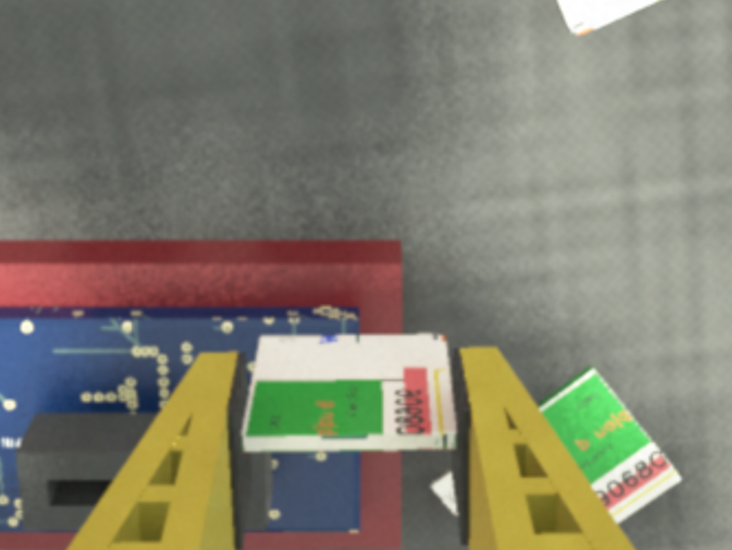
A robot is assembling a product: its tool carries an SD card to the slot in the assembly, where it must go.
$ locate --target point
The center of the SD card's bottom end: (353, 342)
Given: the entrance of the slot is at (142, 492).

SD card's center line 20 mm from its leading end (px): (350, 401)
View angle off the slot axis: 27.2°
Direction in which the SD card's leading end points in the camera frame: [-0.01, -0.39, 0.92]
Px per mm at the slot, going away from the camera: 6.5
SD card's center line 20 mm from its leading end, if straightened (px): (350, 401)
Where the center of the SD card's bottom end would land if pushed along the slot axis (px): (353, 335)
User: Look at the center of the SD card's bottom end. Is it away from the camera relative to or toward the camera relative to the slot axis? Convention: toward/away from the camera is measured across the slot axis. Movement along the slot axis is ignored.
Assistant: Toward
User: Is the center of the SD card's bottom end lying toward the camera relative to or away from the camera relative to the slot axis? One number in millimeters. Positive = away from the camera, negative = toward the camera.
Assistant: -29
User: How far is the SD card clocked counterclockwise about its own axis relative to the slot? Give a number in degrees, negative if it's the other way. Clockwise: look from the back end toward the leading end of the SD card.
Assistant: 0.8
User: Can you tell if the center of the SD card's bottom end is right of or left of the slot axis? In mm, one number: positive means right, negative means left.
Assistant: 24
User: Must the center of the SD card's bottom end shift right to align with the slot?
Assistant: No
